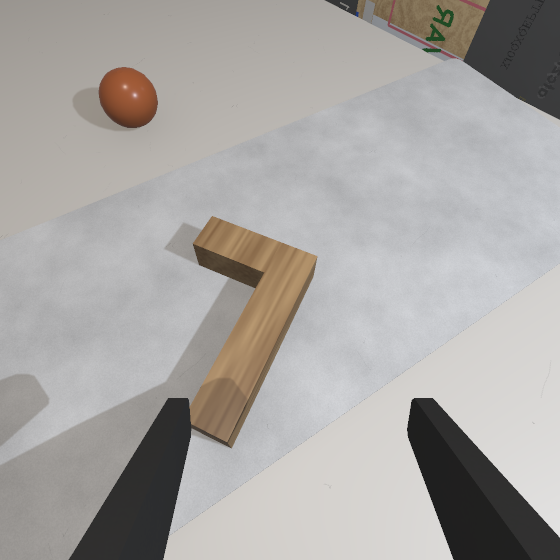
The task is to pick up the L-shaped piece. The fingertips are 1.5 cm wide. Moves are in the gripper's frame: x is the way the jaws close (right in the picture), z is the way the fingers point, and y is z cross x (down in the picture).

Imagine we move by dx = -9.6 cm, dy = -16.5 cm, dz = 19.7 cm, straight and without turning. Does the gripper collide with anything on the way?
No.

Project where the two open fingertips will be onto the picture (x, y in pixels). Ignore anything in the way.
[87, 7] and [197, 10]

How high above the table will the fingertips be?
9.3 cm

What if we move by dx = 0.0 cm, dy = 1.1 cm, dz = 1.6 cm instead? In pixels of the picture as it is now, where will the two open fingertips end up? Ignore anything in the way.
[200, 409] and [390, 409]

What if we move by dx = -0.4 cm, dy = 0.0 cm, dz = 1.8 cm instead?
[190, 382] and [383, 382]

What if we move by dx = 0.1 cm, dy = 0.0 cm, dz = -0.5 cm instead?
[190, 425] and [417, 424]

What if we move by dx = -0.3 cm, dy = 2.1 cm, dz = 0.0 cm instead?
[185, 465] and [393, 464]

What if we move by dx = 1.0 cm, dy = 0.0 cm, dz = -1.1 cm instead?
[216, 439] and [453, 439]

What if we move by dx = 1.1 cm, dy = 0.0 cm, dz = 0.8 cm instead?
[227, 400] and [434, 400]
